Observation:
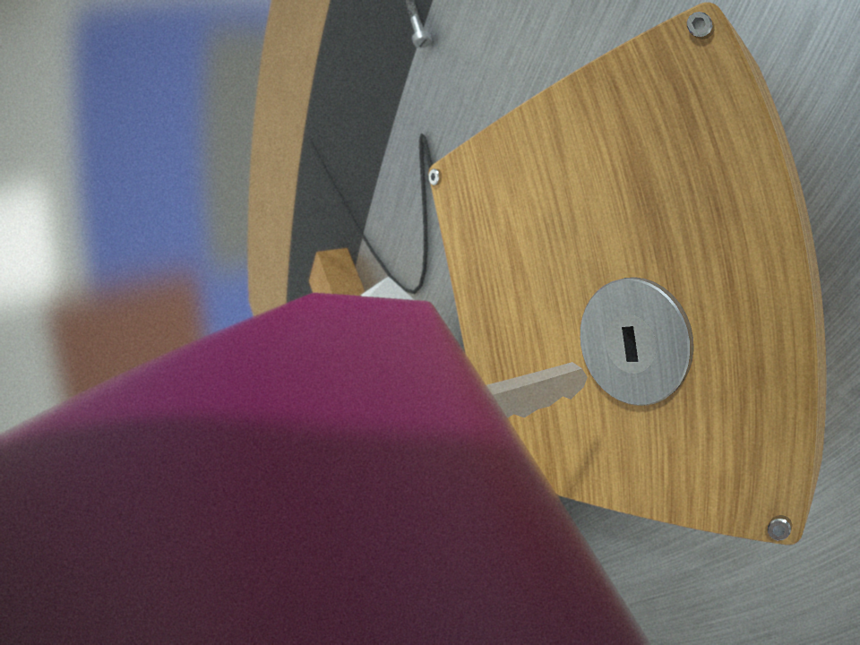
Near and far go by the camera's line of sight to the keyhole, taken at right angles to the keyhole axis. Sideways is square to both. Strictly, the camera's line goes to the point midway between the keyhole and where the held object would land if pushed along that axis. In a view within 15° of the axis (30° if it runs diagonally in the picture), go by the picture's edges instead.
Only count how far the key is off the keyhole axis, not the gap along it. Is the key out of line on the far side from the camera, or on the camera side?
On the far side from the camera, 1.3 mm.
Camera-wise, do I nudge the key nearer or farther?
nearer
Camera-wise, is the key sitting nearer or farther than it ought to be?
farther
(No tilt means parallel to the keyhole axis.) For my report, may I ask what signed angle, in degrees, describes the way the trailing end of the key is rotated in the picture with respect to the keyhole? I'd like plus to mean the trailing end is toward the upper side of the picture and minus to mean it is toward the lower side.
+5°
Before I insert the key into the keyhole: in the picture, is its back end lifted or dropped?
Lifted
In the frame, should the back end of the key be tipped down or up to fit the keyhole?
down
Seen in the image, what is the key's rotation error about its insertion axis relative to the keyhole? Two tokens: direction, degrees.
clockwise 30
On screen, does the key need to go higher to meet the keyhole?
Yes
